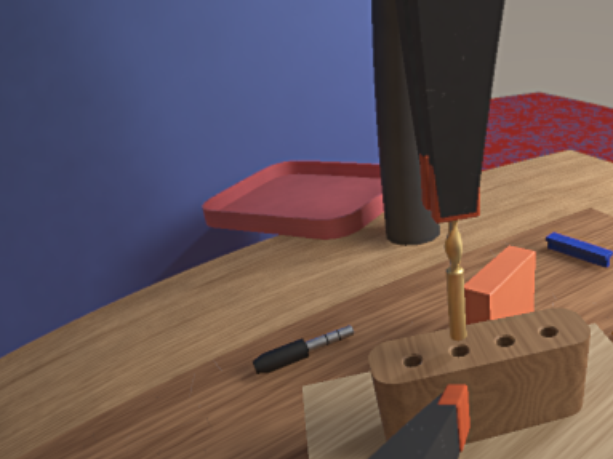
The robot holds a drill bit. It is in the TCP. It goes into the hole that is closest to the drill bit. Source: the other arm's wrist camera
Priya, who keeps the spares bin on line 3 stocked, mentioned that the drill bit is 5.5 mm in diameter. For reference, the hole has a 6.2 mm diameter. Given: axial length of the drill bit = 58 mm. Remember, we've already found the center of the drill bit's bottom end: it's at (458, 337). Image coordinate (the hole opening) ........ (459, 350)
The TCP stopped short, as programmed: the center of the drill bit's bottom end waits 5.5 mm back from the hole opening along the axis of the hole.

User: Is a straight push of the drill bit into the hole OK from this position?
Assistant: Yes. It's lined up and straight, so push it straight in.
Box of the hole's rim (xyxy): [450, 344, 468, 355]
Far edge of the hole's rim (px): (458, 344)
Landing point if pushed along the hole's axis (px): (459, 350)
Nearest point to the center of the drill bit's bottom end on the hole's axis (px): (458, 337)
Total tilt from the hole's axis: 0 degrees
